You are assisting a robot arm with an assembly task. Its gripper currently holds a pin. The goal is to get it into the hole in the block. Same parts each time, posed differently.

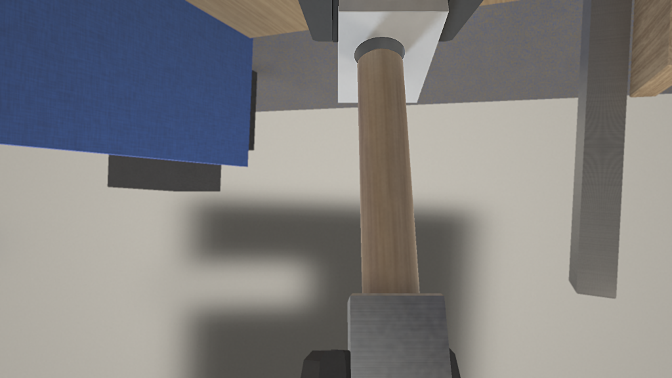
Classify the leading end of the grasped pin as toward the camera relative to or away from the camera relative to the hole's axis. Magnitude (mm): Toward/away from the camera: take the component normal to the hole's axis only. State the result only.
0 mm
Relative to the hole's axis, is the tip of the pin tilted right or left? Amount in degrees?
0°
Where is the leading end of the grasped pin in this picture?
(379, 59)
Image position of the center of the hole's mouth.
(379, 54)

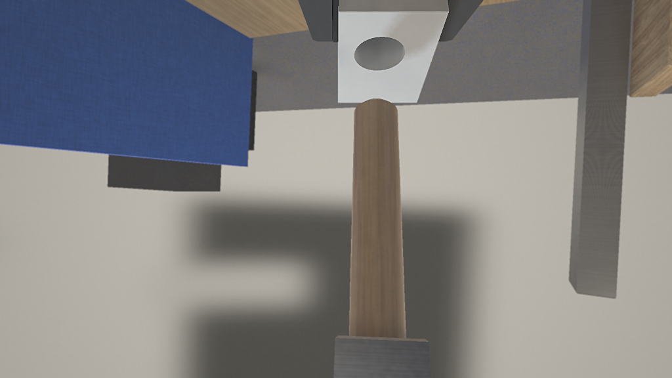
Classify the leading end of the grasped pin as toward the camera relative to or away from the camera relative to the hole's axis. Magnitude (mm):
9 mm away
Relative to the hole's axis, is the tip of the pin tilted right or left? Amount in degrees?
2° right
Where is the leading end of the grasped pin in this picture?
(375, 108)
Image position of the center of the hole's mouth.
(379, 54)

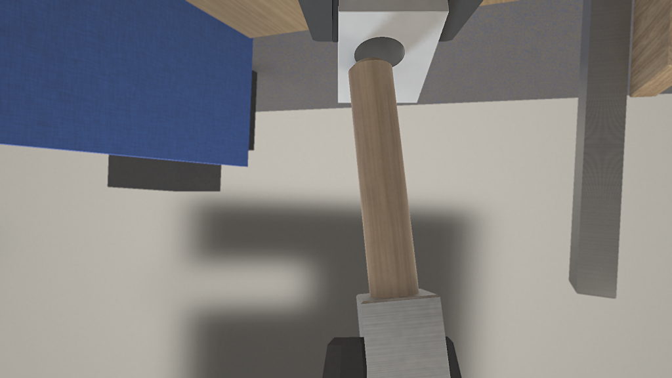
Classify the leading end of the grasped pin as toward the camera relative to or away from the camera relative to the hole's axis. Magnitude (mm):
3 mm away
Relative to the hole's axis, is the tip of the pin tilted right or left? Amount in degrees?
4° left
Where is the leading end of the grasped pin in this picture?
(369, 65)
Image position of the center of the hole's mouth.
(379, 54)

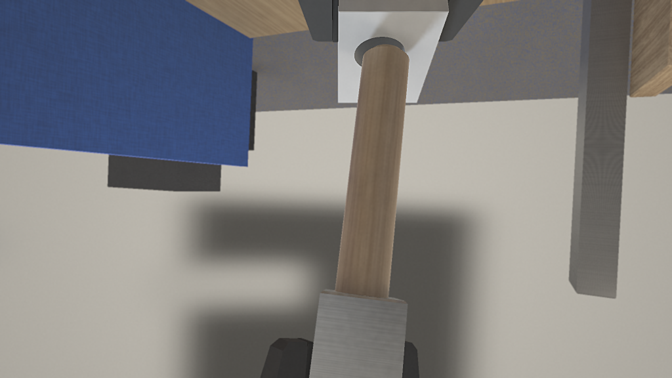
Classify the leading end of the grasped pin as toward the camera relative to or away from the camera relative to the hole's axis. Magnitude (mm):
2 mm toward
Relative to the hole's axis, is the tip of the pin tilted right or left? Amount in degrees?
8° right
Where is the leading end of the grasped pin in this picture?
(386, 54)
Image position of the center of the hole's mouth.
(379, 54)

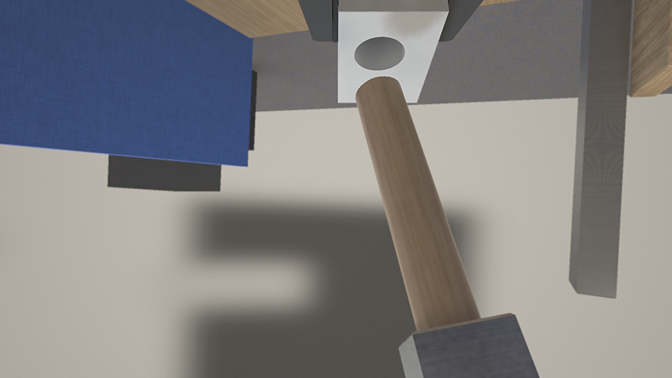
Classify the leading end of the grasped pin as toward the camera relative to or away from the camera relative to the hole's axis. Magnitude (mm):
1 mm away
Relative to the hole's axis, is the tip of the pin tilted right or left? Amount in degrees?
11° left
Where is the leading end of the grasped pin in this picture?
(376, 88)
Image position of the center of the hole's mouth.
(379, 54)

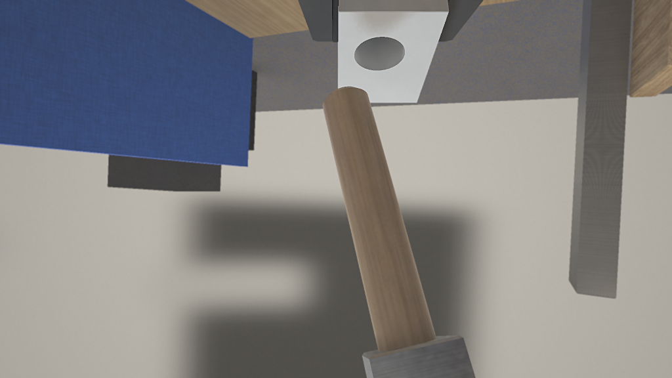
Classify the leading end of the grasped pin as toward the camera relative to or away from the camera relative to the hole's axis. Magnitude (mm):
1 mm away
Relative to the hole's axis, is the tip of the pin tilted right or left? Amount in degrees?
12° left
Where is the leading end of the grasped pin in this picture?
(344, 96)
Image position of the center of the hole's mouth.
(379, 54)

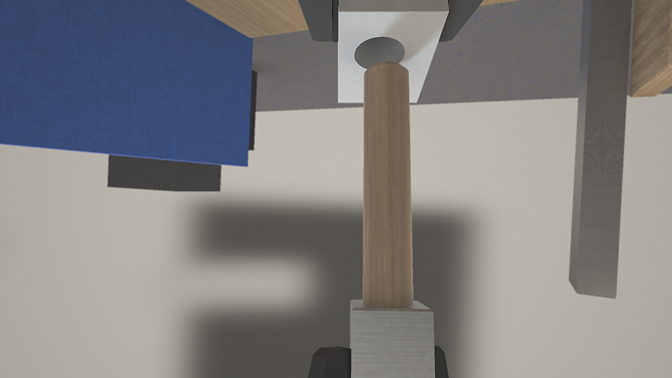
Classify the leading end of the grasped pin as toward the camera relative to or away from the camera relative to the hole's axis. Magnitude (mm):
2 mm away
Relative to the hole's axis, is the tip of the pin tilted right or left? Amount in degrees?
2° right
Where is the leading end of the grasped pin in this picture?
(386, 69)
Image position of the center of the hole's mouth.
(379, 54)

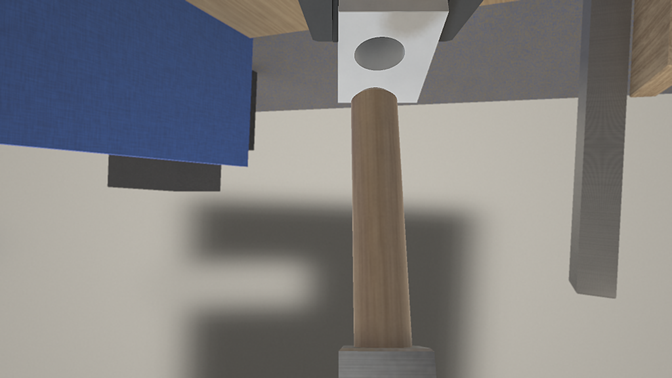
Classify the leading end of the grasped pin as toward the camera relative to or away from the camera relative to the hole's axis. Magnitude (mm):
2 mm away
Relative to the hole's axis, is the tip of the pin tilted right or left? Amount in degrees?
0°
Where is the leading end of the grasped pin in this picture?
(373, 97)
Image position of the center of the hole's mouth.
(379, 54)
